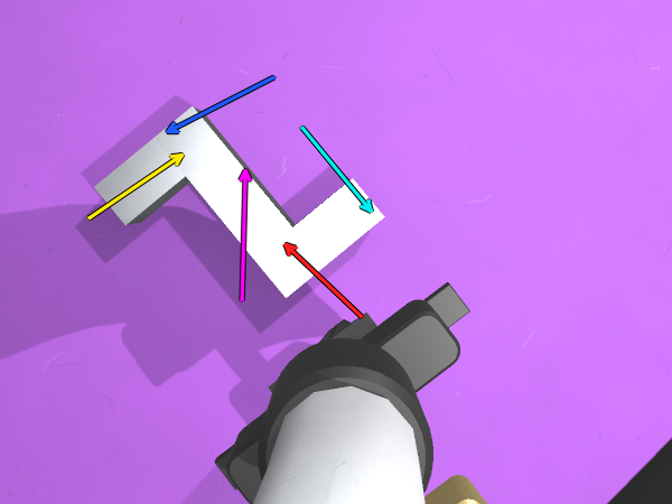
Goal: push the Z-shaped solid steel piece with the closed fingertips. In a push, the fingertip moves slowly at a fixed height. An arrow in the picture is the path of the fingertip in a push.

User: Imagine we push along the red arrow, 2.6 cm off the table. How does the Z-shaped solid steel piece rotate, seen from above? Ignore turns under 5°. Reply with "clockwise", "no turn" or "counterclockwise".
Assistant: no turn
